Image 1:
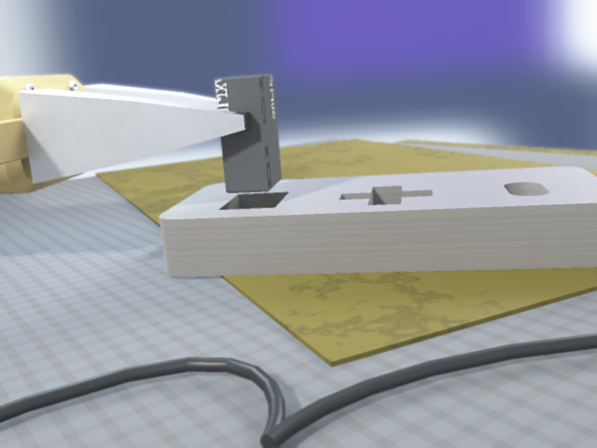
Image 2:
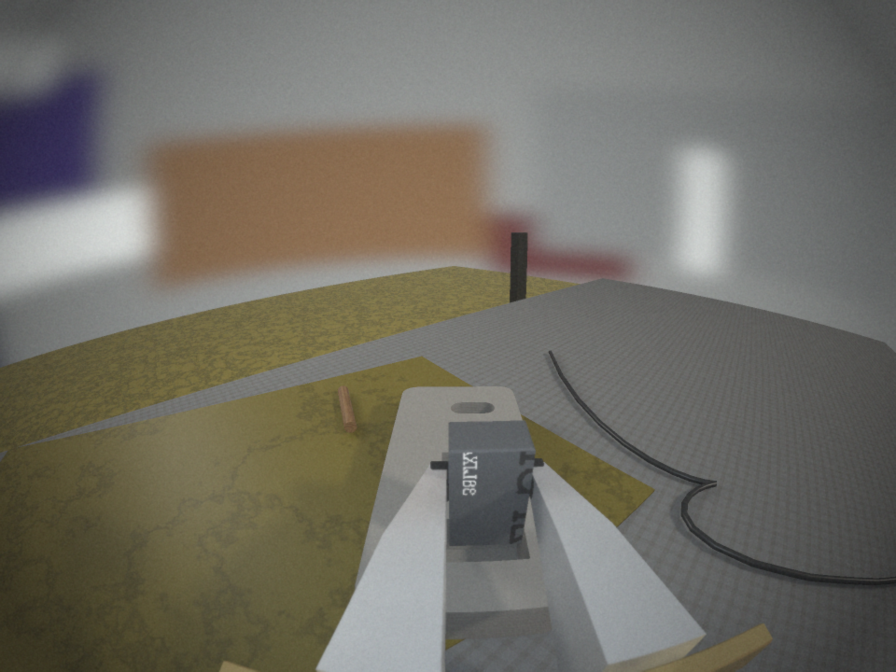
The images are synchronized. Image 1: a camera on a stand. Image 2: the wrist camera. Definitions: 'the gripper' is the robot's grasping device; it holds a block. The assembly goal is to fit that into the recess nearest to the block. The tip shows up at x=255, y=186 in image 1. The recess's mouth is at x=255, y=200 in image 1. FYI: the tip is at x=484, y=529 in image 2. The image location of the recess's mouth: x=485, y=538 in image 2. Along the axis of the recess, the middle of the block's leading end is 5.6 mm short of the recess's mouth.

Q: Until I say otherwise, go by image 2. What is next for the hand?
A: It's lined up and straight, so slide it straight in.
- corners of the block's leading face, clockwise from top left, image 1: x=228, y=193, x=243, y=182, x=280, y=180, x=268, y=191
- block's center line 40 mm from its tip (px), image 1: x=246, y=87
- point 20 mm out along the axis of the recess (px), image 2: x=488, y=503
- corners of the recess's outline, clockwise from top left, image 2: x=445, y=519, x=521, y=516, x=530, y=558, x=444, y=562
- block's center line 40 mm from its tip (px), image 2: x=489, y=446
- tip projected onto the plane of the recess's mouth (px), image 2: x=483, y=538
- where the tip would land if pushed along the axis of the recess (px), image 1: x=256, y=200
